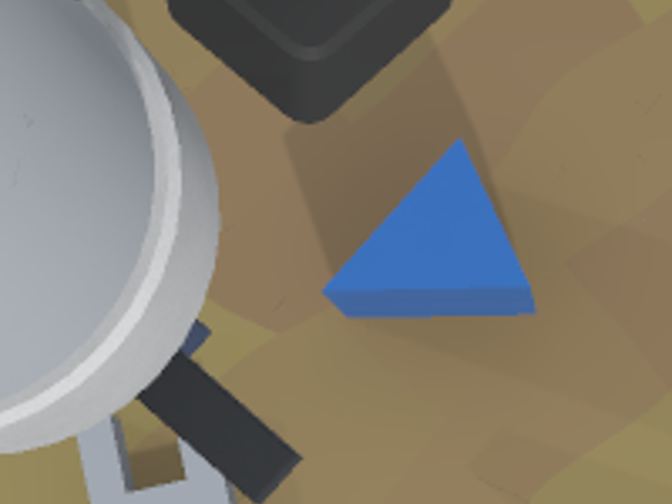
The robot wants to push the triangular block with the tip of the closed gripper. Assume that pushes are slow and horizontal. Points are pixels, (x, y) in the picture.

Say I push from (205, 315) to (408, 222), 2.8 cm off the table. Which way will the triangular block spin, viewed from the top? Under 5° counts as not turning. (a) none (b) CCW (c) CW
a
